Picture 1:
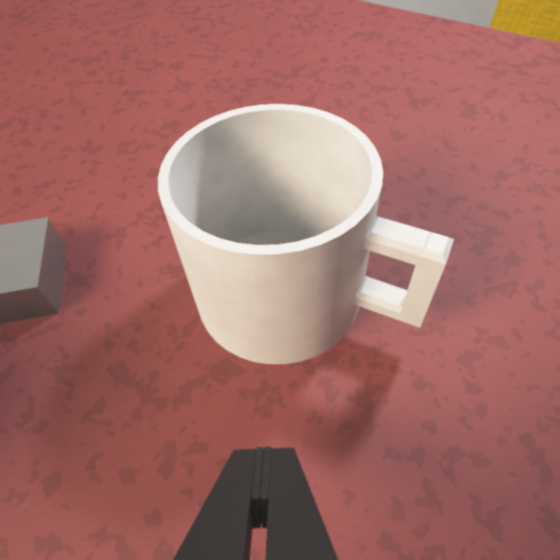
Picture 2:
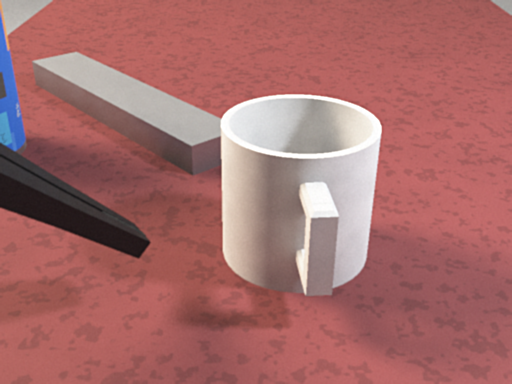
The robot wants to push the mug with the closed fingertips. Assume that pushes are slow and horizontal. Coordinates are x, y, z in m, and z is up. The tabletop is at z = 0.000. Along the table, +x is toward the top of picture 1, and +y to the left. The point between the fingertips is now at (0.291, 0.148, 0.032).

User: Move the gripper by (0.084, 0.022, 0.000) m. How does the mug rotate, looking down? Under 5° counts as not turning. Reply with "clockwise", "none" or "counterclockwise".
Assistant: clockwise

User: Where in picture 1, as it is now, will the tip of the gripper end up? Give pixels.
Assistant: (218, 256)

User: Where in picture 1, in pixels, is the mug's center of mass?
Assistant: (287, 252)

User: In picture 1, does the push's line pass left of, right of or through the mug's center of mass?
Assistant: Left of it

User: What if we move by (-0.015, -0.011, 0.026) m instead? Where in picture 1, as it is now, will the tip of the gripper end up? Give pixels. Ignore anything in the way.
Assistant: (300, 494)
